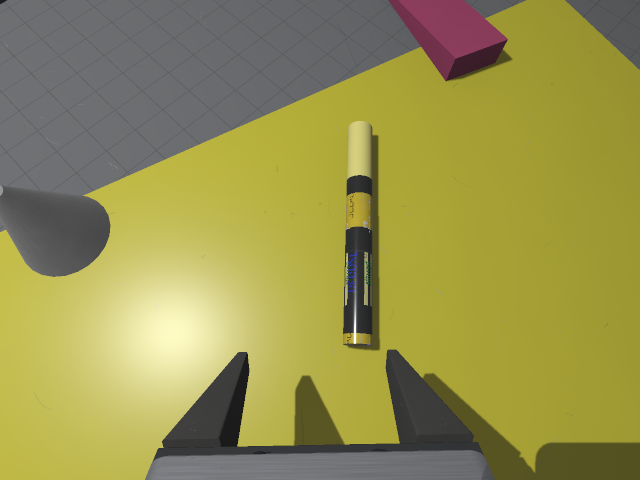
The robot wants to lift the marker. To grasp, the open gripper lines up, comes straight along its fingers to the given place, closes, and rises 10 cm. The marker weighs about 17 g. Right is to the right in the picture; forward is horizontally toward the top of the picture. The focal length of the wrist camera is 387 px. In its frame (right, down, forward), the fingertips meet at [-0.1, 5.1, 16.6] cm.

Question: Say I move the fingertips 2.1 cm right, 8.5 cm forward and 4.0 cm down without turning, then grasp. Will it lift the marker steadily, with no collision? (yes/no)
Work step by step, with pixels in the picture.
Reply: Open fingertips: [303, 216] and [401, 215]
Their height above the table: 1.1 cm
Way in: clear.
The fingers overlap it by 1.2 cm from their tips.
Width at the pads: 1.5 cm
Once gripped, the pads press on it about 5° from head-on.
Weight: about 17 g
Center of mass: [358, 224]
The pads can hold that.
Answer: yes
